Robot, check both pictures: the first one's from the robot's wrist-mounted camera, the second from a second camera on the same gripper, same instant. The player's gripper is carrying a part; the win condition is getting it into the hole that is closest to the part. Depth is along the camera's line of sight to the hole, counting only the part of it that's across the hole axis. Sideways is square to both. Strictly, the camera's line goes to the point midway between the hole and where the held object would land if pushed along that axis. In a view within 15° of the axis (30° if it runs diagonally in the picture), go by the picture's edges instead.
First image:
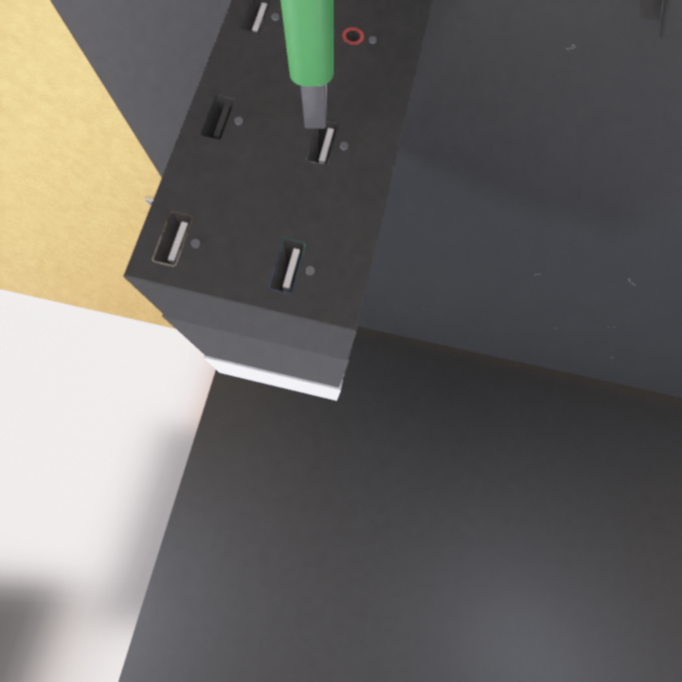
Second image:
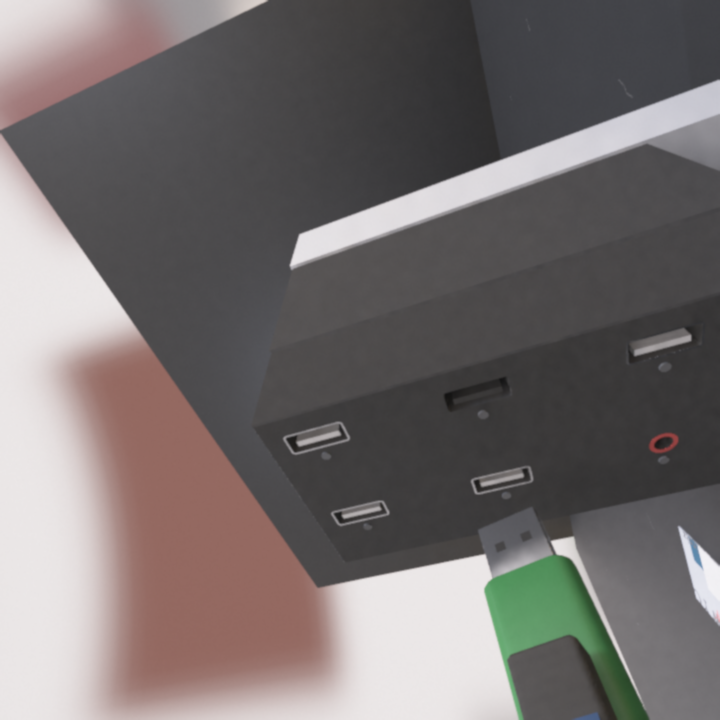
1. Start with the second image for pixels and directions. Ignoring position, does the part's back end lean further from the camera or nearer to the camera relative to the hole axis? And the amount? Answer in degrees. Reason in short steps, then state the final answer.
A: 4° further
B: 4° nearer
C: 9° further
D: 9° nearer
If it were straight, the part would be seen about 56° from end-on
It's seen about 52° from end-on
Its back end leans 56 - 52 = 4° nearer to the camera, so its tip points further from the camera
So: B
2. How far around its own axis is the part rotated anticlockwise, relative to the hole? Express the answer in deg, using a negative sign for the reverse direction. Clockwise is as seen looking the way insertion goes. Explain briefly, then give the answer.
Across its tip, its midline runs from (482, 535) to (536, 512)
Matched to the hole, that would run from (479, 531) to (538, 516)
So it's rolled about 13° anticlockwise
So: 13
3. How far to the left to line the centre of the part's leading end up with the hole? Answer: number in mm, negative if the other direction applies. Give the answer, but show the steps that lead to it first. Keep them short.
Tip at (508, 523), hole at (502, 480)
Gap along the axis ≈ 11.9 mm
Pushed straight in, it lands at (494, 477)
Its miss has a component of 6.2 px to the left
Scale that way ≈ 4.58 px/mm
Offset = 6.2 / 4.58 = 1.4 mm
So: -1.4
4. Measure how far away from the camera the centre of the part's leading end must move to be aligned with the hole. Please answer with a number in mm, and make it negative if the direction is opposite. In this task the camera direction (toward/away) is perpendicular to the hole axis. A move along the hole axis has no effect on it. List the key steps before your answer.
The second image: tip at (508, 523), hole at (502, 480)
The first image: tip at (315, 106), hole at (322, 141)
Let g be the gap along the axis, d the offset away from the second image's camera, and s the offset to the right in the second image
s ≈ -1.3 mm
In the second image it looks 8.4 mm out along the axis: 0.78 g + 0.62 d = 8.4
In the first image it looks -1.7 mm across the axis (right is positive): 0.98 d + 0.2 s = -1.7
Solving: g = 11.9 mm, d = -1.5 mm
So: 1.5
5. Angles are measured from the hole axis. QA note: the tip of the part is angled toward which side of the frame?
Left
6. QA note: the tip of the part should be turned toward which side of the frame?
Right
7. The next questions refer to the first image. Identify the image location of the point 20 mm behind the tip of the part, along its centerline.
(309, 12)
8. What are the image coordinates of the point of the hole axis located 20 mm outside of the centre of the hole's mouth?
(324, 72)
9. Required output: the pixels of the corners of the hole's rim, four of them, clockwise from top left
(319, 118), (338, 123), (326, 165), (306, 160)
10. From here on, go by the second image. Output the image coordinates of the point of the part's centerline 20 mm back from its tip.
(545, 622)
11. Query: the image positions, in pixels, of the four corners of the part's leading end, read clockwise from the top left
(477, 529), (532, 505), (541, 518), (486, 541)
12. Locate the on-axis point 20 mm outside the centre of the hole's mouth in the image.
(528, 563)
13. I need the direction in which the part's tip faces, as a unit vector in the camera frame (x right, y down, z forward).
[-0.02, -0.50, 0.86]
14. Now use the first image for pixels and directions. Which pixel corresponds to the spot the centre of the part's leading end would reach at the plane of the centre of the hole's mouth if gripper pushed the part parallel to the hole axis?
(315, 144)
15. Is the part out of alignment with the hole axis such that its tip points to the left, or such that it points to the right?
right
